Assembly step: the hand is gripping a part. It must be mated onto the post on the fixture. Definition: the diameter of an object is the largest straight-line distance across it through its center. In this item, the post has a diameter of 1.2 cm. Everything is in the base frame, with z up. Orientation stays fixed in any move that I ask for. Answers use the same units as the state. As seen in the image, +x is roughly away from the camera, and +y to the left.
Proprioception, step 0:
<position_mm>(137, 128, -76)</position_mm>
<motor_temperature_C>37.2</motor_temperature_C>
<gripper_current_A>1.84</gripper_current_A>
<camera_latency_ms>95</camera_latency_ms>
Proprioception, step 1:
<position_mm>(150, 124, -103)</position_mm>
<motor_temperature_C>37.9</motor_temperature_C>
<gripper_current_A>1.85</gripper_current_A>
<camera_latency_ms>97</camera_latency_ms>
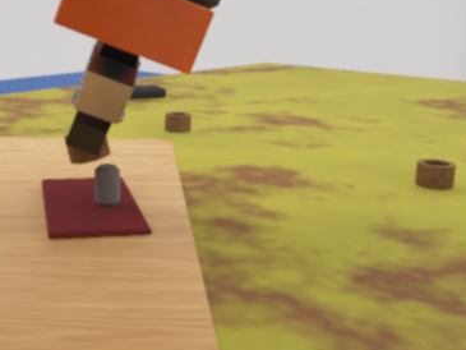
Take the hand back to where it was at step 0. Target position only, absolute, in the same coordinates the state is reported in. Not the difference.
(137, 128, -76)
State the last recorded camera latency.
97 ms
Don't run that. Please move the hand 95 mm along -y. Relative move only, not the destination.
(0, -95, 0)
